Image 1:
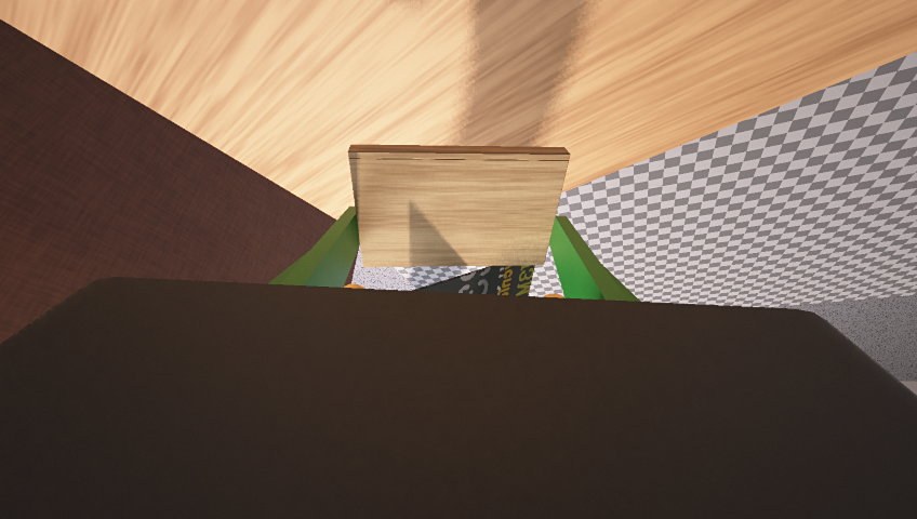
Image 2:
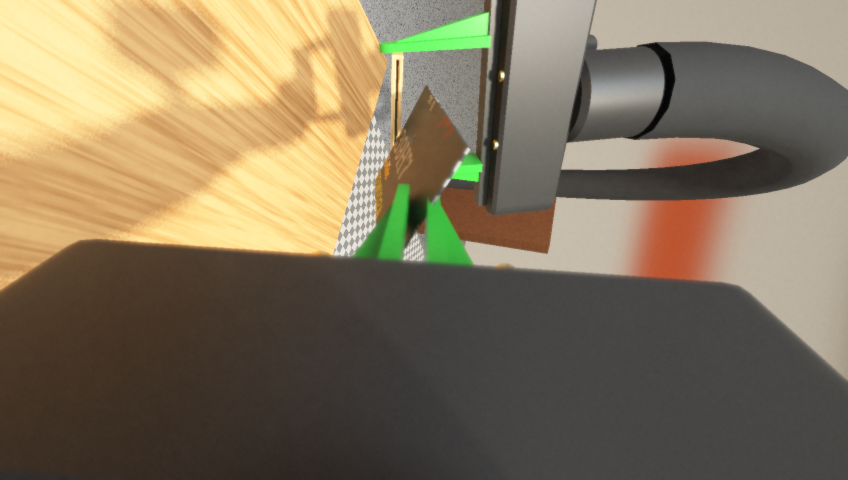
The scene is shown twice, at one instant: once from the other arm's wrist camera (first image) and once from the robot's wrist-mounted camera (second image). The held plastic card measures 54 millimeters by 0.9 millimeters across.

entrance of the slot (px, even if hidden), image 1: (454, 261)
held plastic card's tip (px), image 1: (474, 271)
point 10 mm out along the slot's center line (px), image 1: (453, 284)
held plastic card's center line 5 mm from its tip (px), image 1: (473, 283)
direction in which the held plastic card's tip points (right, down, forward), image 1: [0.06, -0.83, -0.55]
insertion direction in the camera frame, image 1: [0.04, -0.79, -0.61]
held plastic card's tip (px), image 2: (399, 135)
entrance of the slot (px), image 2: (395, 121)
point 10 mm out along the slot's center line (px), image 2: (395, 127)
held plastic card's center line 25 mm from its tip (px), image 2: (403, 153)
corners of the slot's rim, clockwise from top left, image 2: (396, 62), (398, 62), (395, 170), (393, 170)
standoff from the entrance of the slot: 2.6 mm
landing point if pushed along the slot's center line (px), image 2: (399, 134)
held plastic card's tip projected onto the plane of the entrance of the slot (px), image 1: (475, 264)
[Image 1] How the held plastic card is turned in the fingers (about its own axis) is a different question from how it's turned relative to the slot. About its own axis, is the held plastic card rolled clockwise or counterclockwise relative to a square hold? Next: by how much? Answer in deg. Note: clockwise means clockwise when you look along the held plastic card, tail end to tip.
26 degrees clockwise
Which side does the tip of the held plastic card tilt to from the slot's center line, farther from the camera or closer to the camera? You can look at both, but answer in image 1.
farther
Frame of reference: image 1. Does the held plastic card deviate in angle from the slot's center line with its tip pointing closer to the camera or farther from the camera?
farther
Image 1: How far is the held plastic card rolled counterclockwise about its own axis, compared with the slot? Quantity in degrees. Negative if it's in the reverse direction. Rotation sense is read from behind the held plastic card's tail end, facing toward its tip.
-26
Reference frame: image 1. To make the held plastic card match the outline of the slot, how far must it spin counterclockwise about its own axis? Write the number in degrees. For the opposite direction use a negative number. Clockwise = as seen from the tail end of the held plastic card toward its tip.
26
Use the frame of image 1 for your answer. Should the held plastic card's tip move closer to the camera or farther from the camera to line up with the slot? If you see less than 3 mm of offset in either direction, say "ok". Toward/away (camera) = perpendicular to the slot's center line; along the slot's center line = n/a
ok
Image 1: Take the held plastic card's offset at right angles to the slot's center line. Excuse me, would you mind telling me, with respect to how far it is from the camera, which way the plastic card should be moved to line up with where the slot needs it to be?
Farther from the camera
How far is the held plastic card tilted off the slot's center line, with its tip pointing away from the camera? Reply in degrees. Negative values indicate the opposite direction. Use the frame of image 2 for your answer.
1
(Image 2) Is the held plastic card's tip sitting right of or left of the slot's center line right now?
right
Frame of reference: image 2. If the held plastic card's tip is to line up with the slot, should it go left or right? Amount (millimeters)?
1.9 mm left
